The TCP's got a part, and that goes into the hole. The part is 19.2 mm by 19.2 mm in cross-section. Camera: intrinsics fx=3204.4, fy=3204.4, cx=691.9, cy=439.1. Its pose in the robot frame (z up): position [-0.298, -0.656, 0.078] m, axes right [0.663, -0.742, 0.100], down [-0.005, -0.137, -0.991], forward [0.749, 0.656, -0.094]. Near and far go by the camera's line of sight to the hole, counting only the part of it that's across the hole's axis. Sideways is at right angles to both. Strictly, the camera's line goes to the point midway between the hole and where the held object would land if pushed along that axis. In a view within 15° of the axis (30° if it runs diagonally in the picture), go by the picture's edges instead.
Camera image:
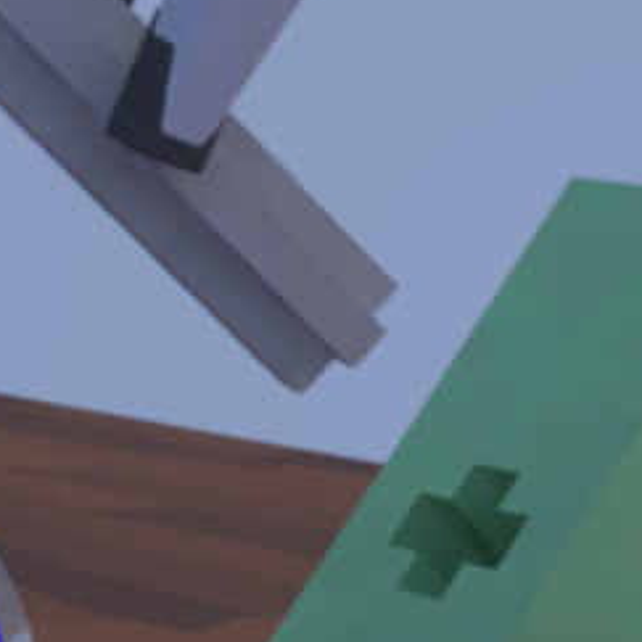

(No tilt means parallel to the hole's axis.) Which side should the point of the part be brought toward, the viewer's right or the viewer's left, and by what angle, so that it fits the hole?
The viewer's left, 3.2°
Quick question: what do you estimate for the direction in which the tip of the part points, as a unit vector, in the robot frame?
[0.77, -0.19, -0.61]
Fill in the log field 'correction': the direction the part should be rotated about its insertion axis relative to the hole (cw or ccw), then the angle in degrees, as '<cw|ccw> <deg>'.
ccw 14.7
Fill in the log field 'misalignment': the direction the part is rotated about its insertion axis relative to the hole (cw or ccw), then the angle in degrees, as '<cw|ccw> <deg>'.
cw 14.7
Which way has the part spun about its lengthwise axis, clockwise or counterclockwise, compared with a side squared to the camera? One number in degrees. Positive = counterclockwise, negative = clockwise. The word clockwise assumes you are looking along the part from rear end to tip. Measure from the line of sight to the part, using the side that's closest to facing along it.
8.8
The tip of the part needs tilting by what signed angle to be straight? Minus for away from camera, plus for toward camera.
-10.4°
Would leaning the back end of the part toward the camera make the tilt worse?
No
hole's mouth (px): x=457, y=530
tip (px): x=340, y=336
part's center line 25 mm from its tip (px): x=215, y=209
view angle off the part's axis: 65.1 degrees
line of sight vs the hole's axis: 50.7 degrees
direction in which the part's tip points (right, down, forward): [0.59, 0.63, 0.51]
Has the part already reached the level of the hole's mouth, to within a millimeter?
no
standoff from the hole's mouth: 38.0 mm
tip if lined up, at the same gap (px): x=308, y=363
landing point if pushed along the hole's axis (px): x=487, y=504
